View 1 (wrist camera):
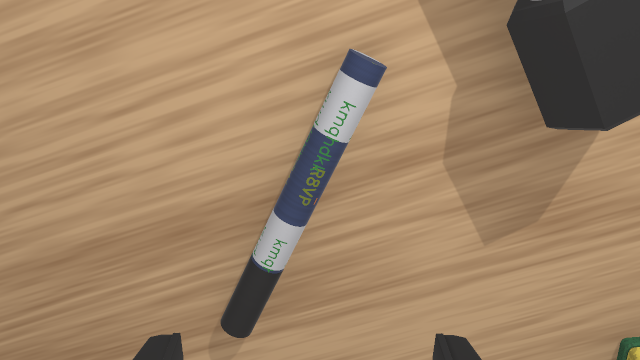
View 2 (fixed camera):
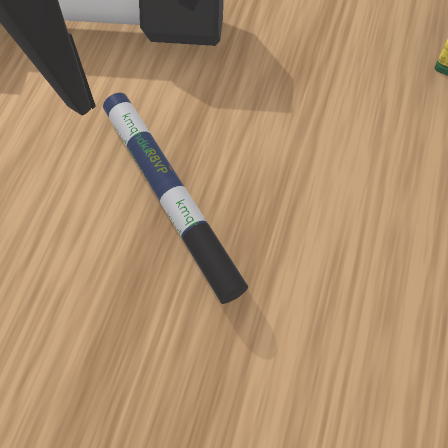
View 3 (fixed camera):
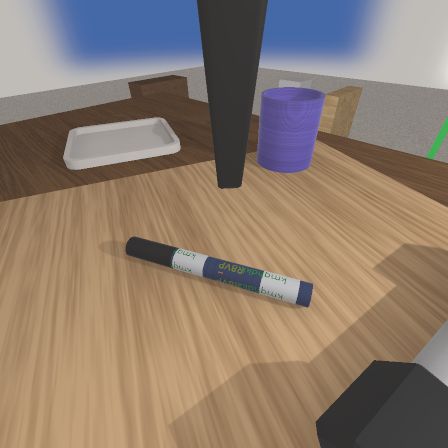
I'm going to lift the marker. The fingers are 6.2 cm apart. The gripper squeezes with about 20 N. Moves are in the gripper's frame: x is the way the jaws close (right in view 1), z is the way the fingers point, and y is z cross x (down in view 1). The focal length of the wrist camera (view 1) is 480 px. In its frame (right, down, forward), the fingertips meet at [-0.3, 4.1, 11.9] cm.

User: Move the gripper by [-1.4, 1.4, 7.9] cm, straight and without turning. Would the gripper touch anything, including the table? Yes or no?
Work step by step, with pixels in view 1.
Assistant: Path of the gripper's tip: [308, 345] to [274, 231]
Height above the table: 10.1 cm to 2.2 cm
Nothing is in the way.
Answer: No
